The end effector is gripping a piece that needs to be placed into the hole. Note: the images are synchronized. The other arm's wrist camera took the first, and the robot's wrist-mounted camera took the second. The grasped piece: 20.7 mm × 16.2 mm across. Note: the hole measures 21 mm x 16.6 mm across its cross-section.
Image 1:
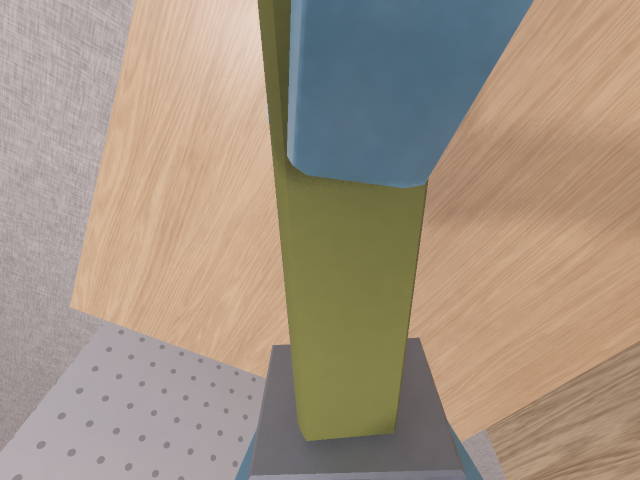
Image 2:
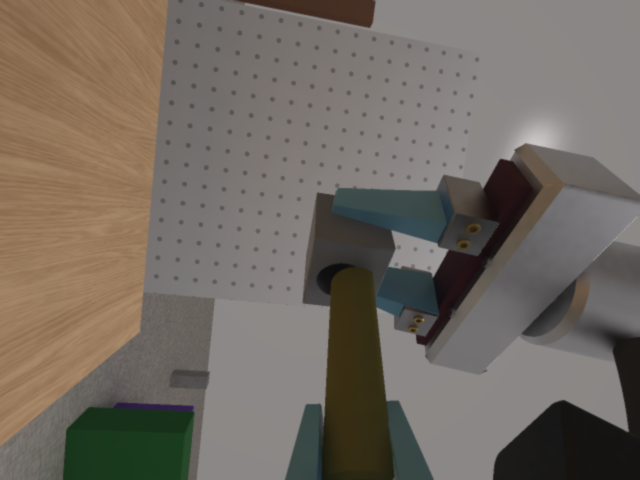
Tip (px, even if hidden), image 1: (346, 412)
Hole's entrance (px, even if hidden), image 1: (343, 388)
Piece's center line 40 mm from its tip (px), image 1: (348, 244)
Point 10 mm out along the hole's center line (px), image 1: (340, 358)
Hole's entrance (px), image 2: (340, 280)
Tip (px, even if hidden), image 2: (355, 283)
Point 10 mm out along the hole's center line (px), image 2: (341, 299)
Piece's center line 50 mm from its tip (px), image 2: (359, 401)
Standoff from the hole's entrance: 1 mm
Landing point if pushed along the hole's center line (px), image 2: (355, 282)
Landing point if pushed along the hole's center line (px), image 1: (346, 414)

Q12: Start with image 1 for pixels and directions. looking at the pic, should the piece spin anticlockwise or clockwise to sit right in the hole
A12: clockwise

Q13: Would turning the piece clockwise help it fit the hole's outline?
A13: Yes.

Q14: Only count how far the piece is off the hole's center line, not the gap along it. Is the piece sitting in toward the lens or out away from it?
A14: in

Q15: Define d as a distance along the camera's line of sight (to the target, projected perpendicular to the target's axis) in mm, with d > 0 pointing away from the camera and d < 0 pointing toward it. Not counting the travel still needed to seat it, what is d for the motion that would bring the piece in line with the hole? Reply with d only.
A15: 6

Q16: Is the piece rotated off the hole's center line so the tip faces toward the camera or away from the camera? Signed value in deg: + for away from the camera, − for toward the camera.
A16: -3

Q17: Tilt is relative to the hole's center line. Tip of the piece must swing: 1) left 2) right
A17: 2

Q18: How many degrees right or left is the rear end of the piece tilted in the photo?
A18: 4° right.

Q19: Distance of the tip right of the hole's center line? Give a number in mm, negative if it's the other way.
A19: 0

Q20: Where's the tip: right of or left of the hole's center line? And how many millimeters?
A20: 0 mm

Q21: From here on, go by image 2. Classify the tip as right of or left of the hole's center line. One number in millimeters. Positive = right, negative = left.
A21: +6

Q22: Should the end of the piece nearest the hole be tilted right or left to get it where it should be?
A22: left

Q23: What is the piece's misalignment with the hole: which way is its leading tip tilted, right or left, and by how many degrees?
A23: Right, 2 degrees
